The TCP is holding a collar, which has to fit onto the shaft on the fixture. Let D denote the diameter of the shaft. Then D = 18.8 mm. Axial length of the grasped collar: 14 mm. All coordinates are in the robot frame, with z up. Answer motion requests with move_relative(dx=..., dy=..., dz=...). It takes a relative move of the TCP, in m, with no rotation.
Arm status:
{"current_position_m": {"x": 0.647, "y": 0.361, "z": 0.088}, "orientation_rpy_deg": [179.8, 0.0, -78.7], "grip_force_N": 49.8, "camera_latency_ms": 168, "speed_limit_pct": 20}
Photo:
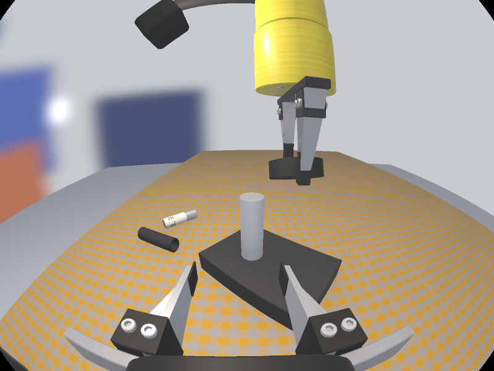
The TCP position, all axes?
{"x": 0.647, "y": 0.361, "z": 0.088}
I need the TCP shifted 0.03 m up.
move_relative(dx=0.000, dy=0.000, dz=0.030)
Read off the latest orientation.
[179.8, 0.0, -78.7]
